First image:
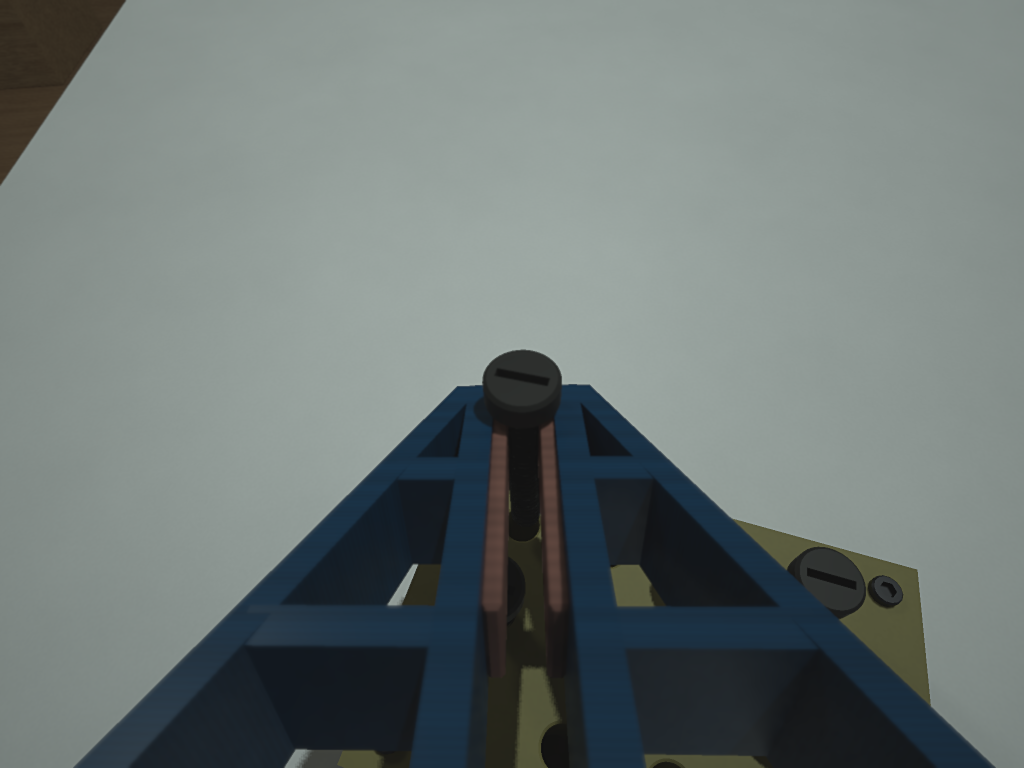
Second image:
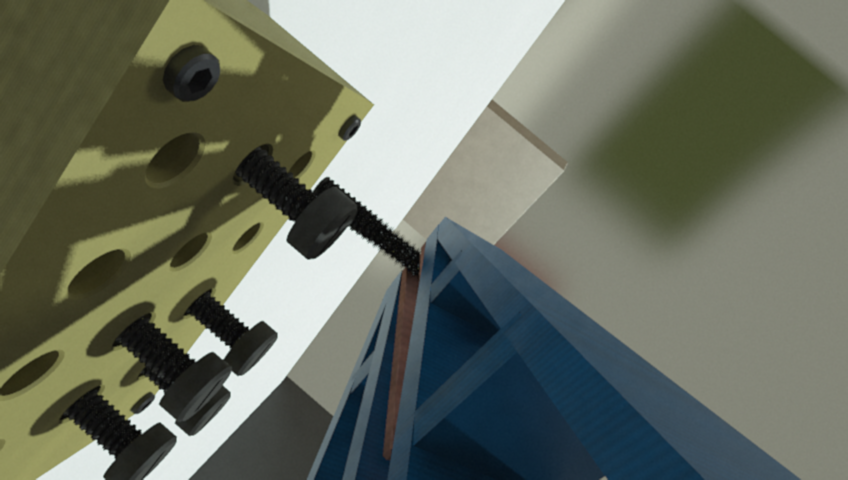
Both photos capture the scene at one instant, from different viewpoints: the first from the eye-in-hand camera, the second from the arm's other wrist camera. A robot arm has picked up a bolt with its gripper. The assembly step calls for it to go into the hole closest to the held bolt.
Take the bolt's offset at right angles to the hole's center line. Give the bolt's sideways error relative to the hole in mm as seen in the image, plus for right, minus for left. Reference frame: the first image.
+1 mm
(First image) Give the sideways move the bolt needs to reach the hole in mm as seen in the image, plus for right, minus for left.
-1 mm
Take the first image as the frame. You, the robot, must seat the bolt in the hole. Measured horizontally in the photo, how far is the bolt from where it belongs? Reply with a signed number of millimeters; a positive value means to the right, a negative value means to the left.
+1 mm
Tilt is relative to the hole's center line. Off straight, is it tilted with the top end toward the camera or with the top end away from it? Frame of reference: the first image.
Top away
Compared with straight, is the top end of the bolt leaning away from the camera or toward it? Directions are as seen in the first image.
Away
